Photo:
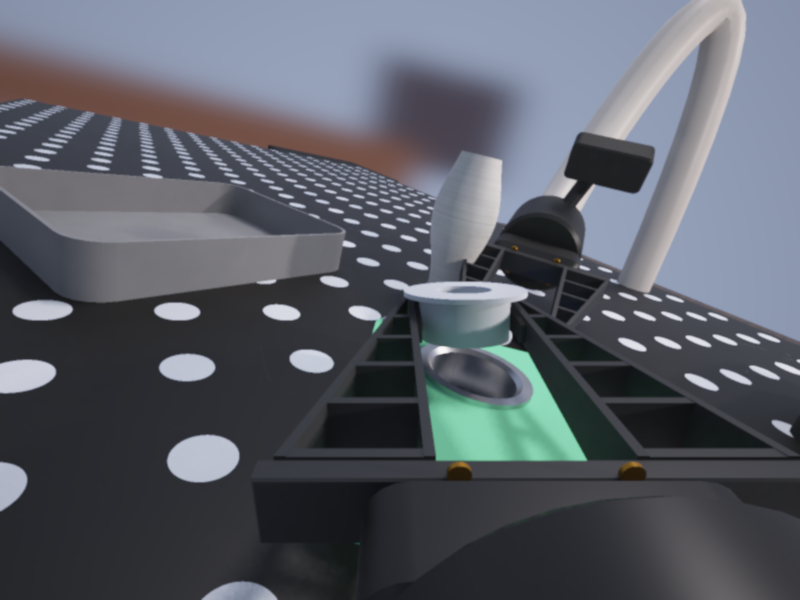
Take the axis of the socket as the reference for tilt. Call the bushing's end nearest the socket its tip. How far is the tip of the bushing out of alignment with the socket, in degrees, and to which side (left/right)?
17 degrees, right
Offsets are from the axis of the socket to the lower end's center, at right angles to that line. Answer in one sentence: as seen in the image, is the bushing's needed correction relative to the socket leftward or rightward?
Its needed correction is rightward.
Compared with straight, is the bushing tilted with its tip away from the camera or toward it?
It's tilted with its tip toward the camera.
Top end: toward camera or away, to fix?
toward
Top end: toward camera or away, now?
away
